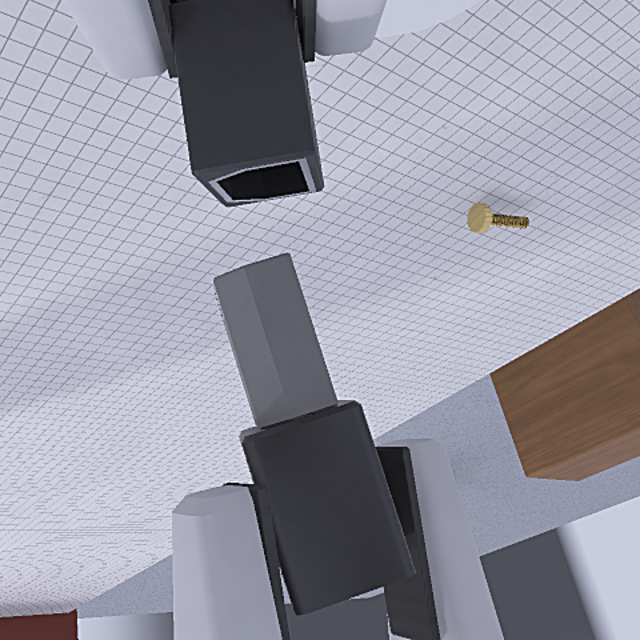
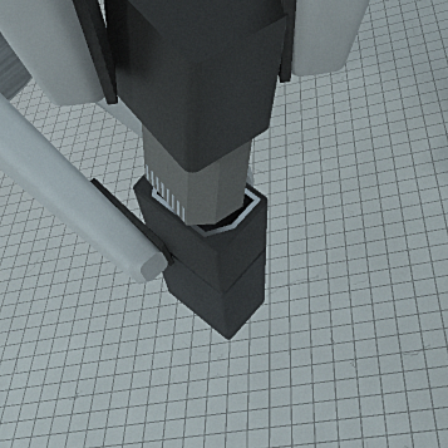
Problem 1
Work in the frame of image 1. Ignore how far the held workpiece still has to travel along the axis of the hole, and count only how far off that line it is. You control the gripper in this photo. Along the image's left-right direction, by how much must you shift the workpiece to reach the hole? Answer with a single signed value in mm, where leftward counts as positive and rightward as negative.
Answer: -3.3 mm
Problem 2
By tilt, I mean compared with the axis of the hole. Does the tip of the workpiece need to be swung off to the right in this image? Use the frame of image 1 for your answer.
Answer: Yes.
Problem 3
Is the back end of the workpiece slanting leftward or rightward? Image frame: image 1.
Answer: It slants rightward.
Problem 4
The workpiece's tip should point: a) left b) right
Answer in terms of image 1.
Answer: b
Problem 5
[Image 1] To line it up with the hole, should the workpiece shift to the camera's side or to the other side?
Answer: the camera's side
